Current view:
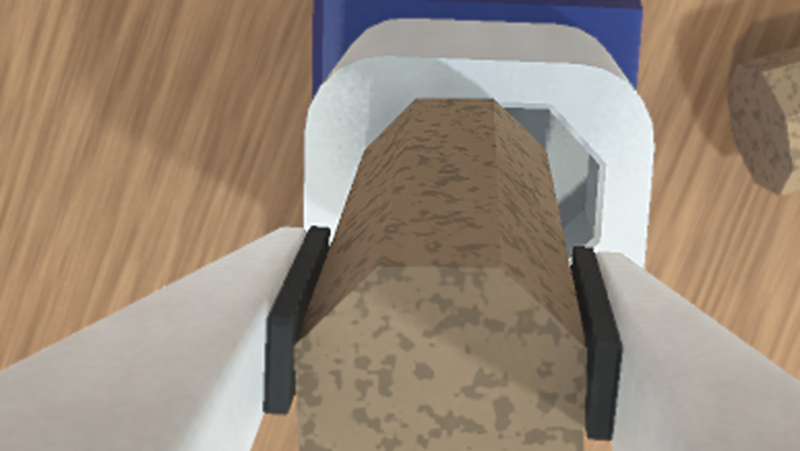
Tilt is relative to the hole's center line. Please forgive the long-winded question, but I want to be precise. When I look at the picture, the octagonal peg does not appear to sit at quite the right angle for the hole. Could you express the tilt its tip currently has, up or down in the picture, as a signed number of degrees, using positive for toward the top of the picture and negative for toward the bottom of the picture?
+2°
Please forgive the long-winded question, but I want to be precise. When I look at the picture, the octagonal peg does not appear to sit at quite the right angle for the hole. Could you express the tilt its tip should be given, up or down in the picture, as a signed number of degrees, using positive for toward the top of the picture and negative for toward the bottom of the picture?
-2°
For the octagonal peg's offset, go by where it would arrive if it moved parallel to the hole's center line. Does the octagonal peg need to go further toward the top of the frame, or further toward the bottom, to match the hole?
Further toward the bottom
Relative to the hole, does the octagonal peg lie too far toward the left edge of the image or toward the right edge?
It lies too far toward the left edge.
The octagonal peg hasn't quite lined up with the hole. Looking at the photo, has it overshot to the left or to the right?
It has overshot to the left.
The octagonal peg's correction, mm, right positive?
6 mm
